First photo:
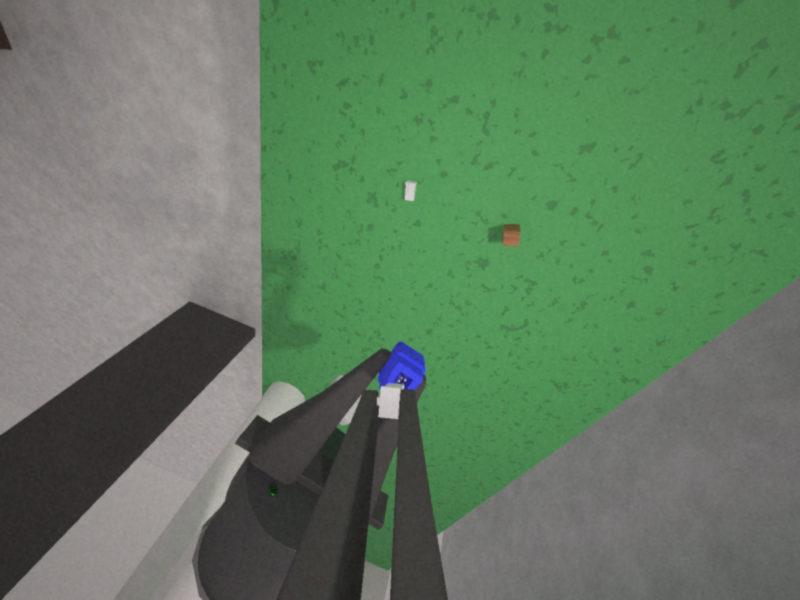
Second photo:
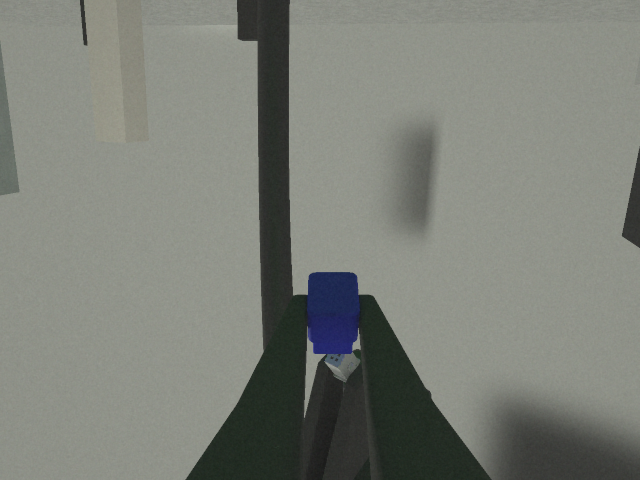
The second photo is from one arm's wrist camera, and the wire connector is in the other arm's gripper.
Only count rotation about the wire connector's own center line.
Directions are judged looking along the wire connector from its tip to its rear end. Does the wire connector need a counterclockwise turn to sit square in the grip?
No
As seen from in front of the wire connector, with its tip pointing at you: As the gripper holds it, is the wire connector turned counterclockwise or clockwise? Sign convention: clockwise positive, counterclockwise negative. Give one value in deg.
-6
